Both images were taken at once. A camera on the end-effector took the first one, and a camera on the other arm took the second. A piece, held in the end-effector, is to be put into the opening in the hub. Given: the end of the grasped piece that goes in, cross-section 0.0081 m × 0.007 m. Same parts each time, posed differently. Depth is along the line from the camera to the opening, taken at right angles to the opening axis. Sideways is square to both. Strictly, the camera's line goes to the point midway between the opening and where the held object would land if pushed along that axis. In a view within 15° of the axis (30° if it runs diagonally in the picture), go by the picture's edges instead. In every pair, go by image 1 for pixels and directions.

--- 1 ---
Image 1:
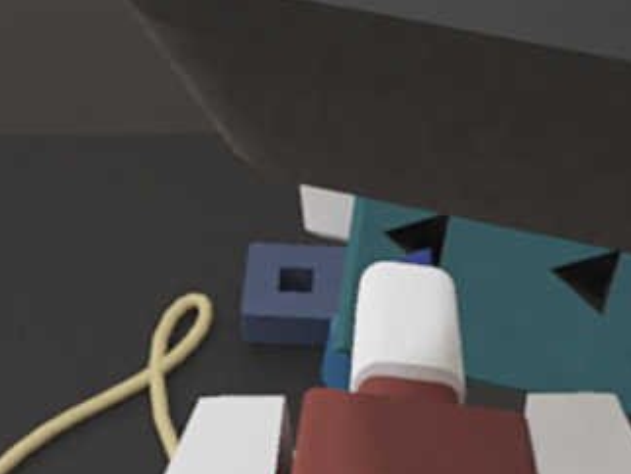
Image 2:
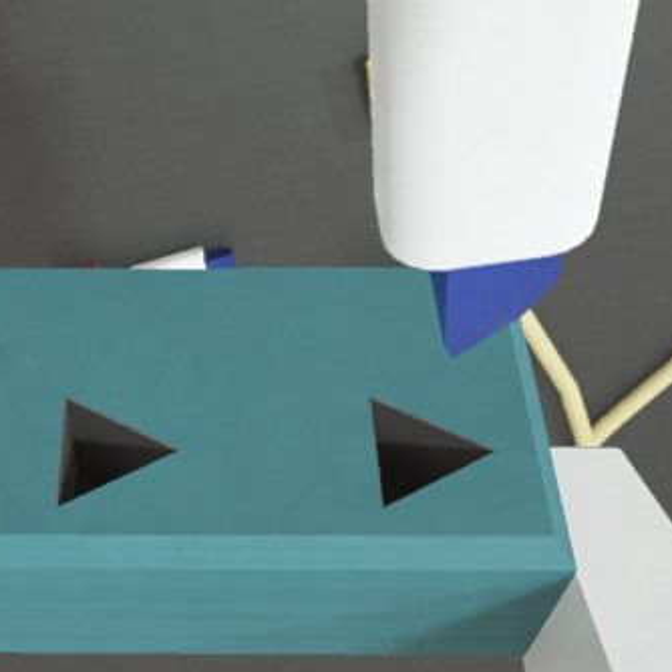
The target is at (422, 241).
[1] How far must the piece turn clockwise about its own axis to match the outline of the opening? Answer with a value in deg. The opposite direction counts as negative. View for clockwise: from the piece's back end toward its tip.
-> +1
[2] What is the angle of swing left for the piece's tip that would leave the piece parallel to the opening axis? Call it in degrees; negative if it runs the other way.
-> -9
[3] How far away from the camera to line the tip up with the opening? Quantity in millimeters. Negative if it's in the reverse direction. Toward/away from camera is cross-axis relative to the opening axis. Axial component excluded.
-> +2.7
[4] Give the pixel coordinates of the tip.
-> (405, 268)
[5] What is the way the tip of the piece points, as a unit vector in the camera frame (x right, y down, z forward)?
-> [0.02, -0.53, 0.85]

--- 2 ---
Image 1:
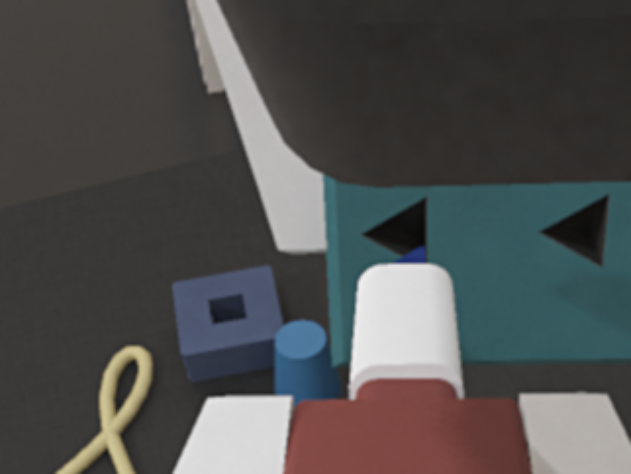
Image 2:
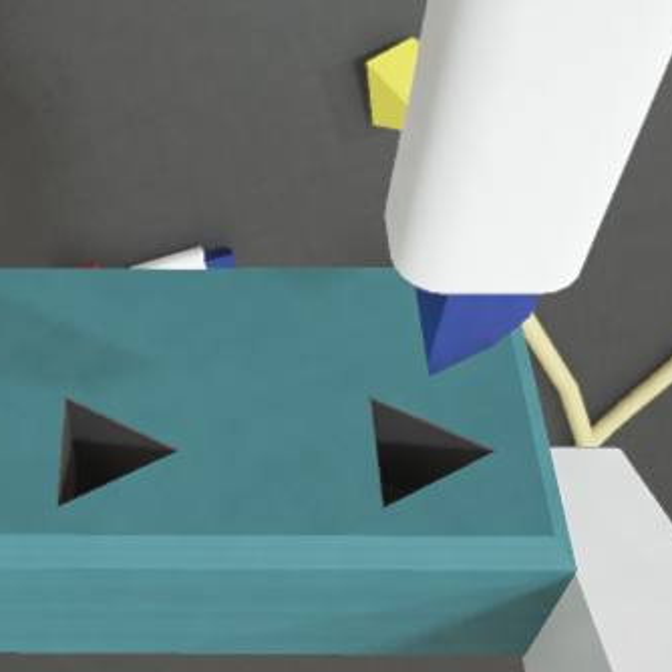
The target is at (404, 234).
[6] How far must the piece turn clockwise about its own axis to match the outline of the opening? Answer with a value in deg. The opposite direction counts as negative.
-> 0
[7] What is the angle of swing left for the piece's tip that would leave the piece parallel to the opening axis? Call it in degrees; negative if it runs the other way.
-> 0
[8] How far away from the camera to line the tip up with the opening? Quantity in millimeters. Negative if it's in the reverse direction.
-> 0.0
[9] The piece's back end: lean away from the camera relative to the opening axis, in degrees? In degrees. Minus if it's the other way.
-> 0
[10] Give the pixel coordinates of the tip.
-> (405, 268)
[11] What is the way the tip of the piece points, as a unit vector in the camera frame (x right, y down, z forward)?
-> [0.02, -0.53, 0.85]

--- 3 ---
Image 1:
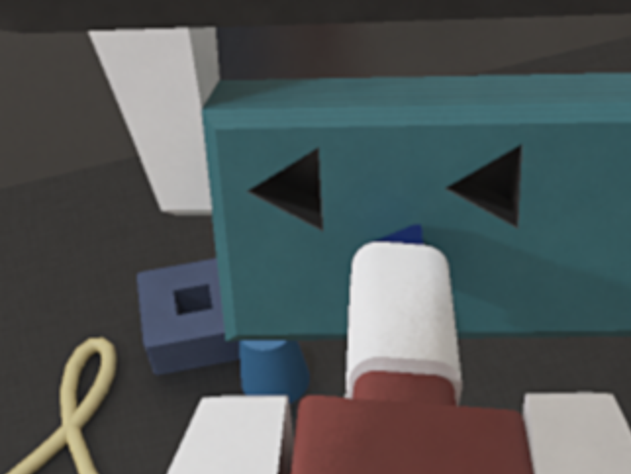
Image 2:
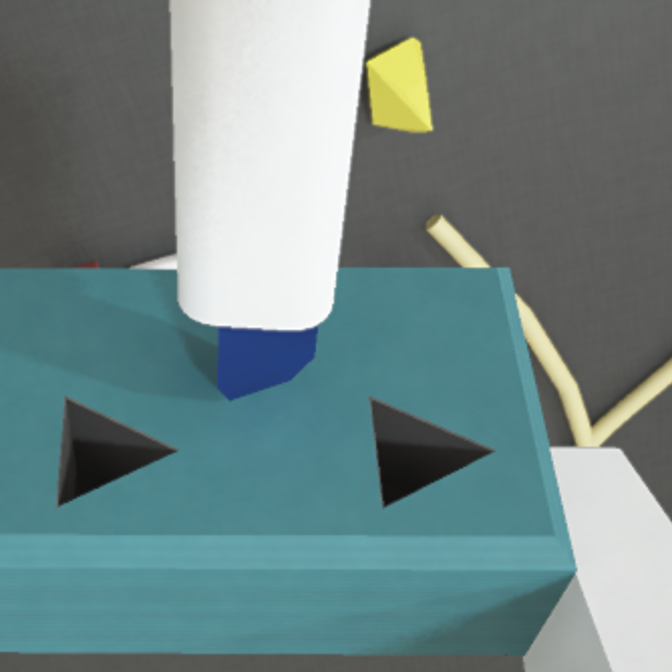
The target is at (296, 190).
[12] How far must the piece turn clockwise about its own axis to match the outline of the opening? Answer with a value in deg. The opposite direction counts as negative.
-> -6
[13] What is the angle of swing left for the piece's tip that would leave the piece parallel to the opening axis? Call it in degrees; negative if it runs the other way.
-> -2
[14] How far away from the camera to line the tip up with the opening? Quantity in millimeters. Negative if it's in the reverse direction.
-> -4.7
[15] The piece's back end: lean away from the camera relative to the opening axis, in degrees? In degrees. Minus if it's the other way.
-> +4
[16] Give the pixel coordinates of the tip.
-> (397, 243)
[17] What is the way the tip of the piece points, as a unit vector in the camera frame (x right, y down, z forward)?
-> [0.00, -0.59, 0.80]

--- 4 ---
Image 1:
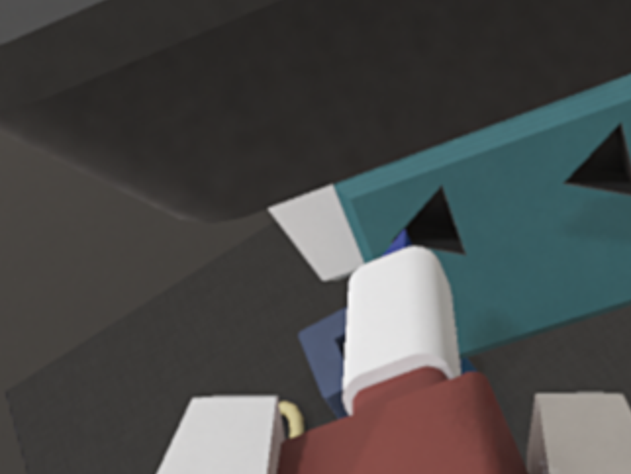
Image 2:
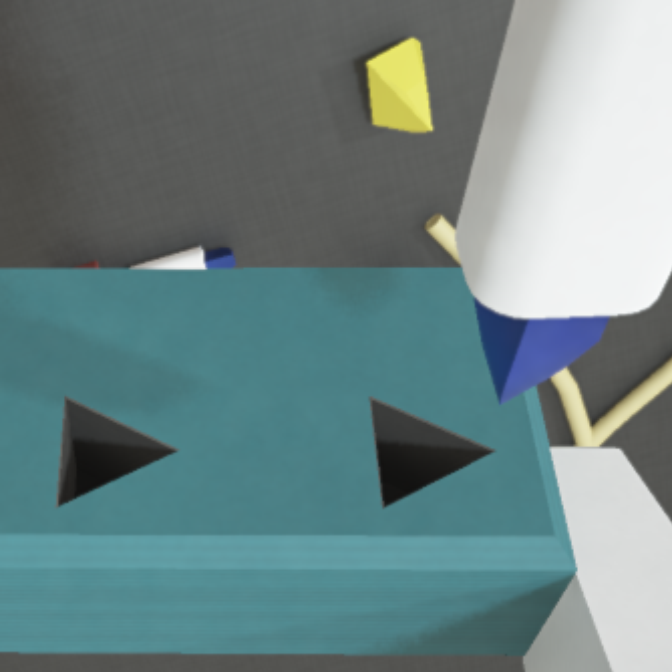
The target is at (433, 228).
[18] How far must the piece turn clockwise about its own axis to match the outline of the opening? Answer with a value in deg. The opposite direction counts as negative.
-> +3
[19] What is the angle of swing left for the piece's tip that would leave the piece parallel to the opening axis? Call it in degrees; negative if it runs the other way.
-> -1
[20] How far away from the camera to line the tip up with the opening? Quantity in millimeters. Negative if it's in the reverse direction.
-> +1.1
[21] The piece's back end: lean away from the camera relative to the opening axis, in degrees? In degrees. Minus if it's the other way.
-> +2
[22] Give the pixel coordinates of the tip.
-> (399, 255)
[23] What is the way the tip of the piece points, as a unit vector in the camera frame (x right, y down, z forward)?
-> [0.00, -0.56, 0.83]

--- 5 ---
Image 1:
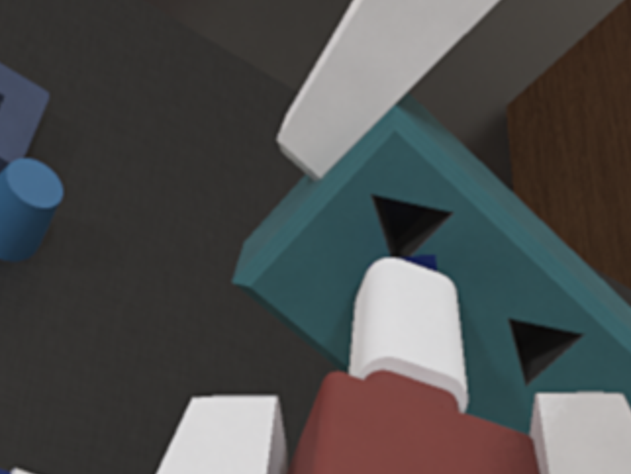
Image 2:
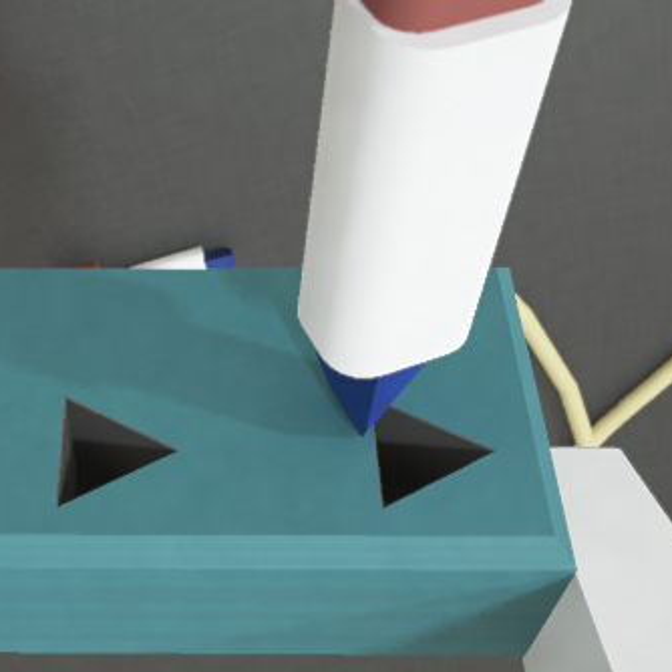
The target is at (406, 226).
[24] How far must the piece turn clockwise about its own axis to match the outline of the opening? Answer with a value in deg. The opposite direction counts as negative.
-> +22
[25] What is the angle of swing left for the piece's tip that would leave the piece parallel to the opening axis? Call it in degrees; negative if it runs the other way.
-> +1
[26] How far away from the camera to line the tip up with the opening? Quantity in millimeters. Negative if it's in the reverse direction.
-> -5.3
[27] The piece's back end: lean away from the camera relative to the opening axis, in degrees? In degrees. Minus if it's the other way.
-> +1
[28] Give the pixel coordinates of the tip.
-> (405, 268)
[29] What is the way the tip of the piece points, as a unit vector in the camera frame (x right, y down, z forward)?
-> [0.02, -0.53, 0.85]

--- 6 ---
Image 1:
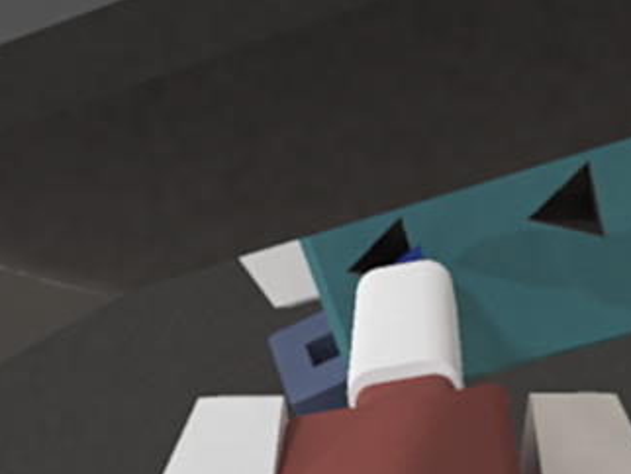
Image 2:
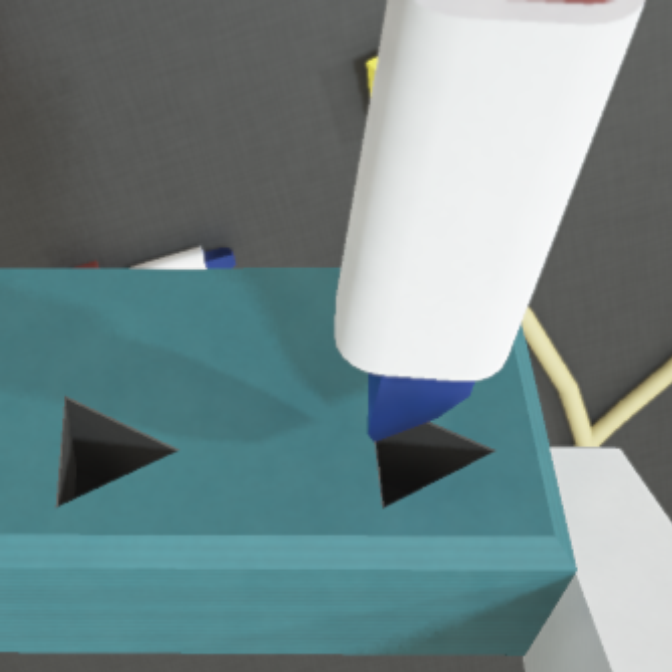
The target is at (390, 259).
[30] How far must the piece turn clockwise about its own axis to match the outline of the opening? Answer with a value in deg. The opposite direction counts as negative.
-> -6
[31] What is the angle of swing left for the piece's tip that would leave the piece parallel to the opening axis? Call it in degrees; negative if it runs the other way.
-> 0
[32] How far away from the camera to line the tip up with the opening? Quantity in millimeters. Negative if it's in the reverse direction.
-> +0.5
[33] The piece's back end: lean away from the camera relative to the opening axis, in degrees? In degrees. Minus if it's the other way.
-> 0
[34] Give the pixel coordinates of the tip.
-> (407, 268)
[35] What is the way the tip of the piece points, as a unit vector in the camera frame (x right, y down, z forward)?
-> [0.02, -0.53, 0.85]
